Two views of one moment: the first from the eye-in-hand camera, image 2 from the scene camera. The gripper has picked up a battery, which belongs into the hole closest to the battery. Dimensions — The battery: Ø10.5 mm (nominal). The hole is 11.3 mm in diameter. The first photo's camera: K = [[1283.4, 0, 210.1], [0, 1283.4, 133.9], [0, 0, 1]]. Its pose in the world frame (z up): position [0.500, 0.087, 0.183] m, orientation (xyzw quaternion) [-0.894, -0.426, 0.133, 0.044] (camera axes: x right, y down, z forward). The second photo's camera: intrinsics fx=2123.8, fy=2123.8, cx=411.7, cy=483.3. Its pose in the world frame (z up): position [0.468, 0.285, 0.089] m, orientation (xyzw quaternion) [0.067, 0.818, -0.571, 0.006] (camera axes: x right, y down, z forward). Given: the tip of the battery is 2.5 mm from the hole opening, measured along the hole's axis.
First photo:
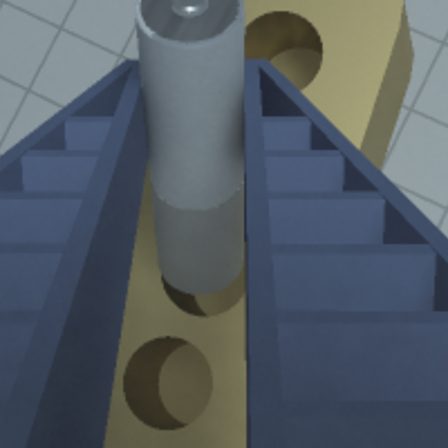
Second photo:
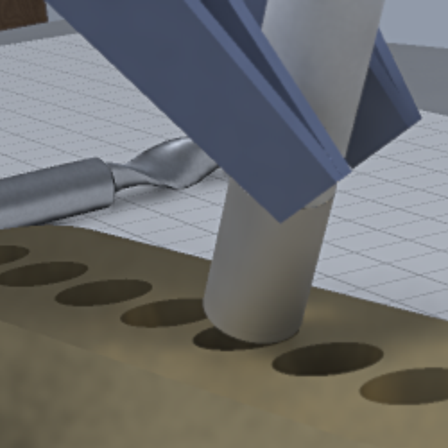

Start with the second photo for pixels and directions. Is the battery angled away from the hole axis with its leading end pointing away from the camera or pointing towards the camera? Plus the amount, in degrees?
away, 25°
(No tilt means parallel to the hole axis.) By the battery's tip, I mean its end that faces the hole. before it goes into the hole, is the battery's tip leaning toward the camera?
no
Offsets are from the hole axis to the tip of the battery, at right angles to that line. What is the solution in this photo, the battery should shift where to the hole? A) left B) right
A
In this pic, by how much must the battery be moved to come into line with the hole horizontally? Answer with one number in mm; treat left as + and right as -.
+1.0 mm
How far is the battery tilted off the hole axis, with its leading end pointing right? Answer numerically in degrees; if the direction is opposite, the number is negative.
-15
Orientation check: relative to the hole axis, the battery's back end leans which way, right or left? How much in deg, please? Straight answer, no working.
right, 15°
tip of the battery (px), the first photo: [200, 259]
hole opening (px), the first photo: [205, 270]
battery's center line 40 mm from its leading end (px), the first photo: [190, 34]
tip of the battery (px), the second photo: [252, 312]
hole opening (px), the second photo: [245, 334]
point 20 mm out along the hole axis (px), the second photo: [223, 145]
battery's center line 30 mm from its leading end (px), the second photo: [309, 71]
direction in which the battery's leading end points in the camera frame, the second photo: [-0.23, 0.71, 0.67]
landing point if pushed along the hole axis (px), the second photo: [255, 335]
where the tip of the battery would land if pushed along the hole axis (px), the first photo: [204, 261]
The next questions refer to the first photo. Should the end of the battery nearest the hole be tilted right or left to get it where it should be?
right
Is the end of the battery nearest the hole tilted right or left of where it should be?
left
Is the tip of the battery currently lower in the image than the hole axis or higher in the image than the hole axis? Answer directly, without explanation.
higher
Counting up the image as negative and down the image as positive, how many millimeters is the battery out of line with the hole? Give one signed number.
-1.1 mm
